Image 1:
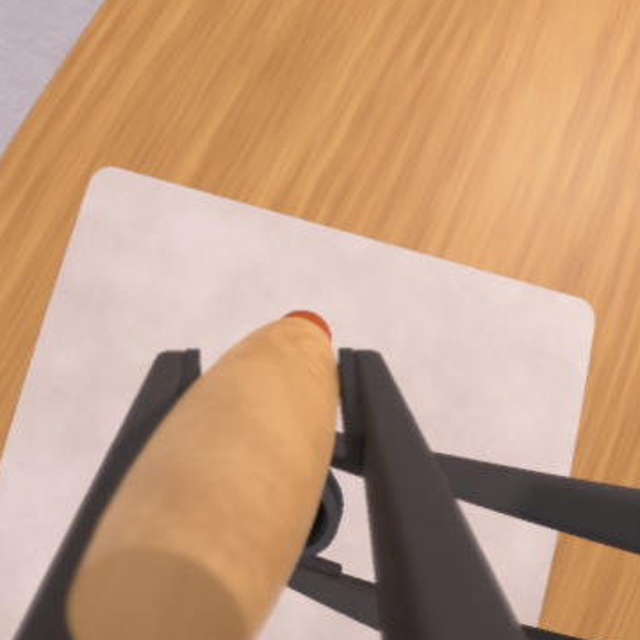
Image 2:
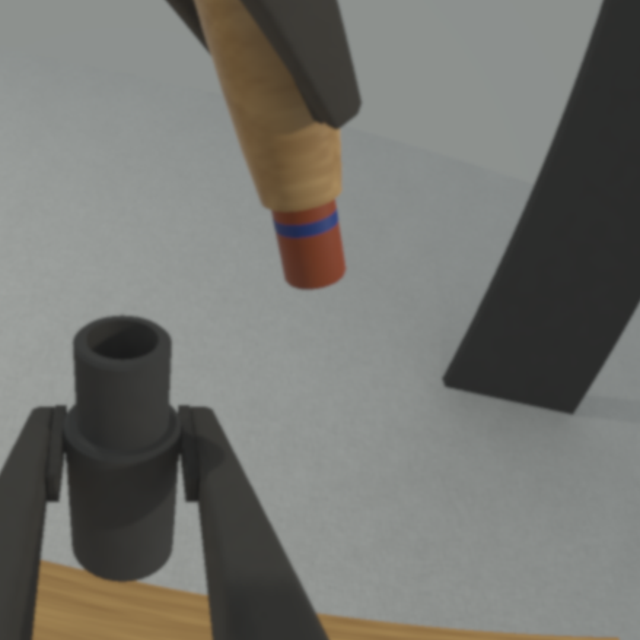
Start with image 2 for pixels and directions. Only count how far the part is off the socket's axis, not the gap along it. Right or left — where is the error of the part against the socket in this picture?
Right
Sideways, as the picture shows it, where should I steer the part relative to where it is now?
Further left
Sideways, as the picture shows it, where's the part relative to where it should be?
Too far right
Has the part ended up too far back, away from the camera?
Yes
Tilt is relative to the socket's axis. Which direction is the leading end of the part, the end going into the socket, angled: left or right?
right
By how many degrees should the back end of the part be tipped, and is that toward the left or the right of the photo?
15.8°, toward the right.
